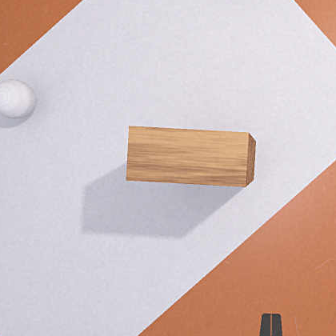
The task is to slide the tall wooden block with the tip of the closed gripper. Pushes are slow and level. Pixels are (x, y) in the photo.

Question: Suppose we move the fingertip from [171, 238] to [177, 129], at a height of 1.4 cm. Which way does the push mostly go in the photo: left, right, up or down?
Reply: up

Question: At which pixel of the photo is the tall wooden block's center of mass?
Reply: [202, 157]

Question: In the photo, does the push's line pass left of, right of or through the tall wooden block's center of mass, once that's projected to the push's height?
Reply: Left of it

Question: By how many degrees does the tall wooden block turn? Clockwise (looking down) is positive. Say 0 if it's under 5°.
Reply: 32
